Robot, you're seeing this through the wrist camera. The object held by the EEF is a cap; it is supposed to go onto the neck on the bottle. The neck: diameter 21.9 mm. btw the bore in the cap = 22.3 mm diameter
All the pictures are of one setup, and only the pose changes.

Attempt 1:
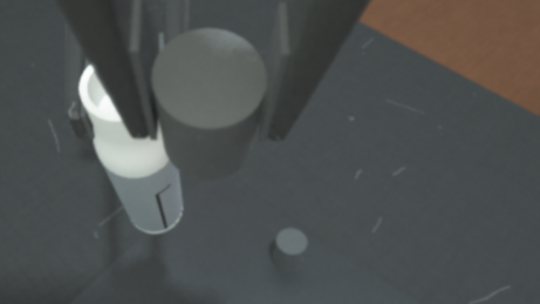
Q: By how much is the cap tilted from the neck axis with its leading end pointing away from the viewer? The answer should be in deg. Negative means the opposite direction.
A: 0
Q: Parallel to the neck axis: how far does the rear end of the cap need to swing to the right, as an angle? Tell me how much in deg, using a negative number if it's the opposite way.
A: 0
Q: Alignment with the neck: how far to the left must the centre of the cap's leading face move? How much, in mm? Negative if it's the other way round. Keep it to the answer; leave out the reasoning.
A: 22.4
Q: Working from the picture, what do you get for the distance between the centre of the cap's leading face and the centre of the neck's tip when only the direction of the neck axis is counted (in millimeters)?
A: 0.2 mm

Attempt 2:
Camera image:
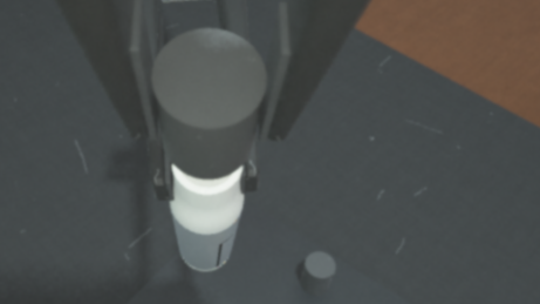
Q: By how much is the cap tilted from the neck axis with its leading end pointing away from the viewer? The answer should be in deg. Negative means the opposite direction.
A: 0
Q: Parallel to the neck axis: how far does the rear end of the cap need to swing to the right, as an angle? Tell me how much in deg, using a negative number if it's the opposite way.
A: 0
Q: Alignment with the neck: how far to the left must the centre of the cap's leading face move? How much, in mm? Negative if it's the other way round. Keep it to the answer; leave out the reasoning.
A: 0.0
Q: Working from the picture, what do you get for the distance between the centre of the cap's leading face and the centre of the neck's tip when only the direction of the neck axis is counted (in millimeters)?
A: 15.4 mm

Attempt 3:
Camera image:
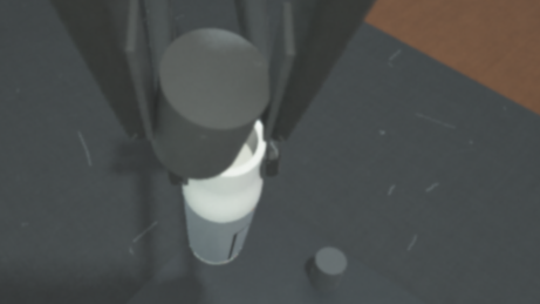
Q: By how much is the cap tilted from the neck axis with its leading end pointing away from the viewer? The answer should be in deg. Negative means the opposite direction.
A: -1
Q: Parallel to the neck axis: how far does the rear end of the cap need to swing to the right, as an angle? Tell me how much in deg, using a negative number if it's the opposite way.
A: -9
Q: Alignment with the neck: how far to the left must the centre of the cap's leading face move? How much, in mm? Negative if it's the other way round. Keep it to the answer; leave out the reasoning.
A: -8.5
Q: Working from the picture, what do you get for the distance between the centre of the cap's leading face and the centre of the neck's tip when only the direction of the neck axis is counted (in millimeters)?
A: 2.0 mm

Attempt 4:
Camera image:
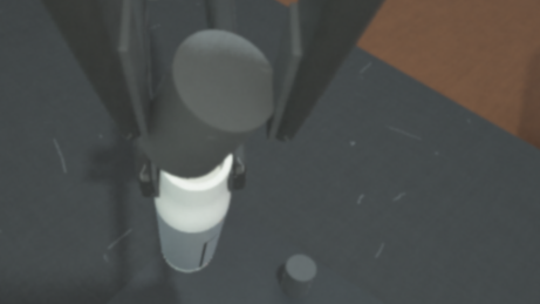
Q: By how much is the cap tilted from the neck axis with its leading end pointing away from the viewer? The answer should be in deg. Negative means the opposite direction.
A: 0
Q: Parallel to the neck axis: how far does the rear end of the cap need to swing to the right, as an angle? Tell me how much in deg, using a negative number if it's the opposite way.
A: -17
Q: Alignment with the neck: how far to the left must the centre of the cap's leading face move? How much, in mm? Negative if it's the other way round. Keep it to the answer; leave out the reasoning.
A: -3.7
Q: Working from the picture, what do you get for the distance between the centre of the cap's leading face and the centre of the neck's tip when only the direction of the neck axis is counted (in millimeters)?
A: 13.4 mm

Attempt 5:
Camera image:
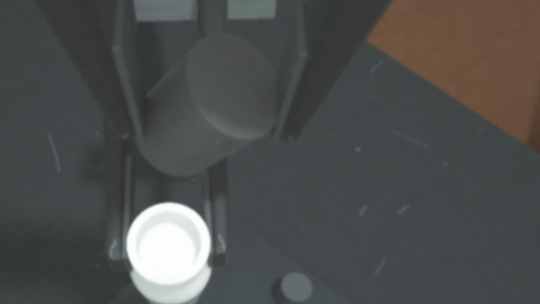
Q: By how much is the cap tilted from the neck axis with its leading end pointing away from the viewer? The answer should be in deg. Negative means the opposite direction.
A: 2
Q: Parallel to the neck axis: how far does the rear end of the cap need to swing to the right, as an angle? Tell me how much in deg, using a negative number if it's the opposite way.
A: -25
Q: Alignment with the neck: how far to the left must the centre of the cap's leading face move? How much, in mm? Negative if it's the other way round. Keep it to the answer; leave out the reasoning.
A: 3.3
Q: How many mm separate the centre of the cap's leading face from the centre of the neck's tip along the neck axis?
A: Hard to tell from nearly end-on: probably 1 to 16 mm. A look from the side would help.
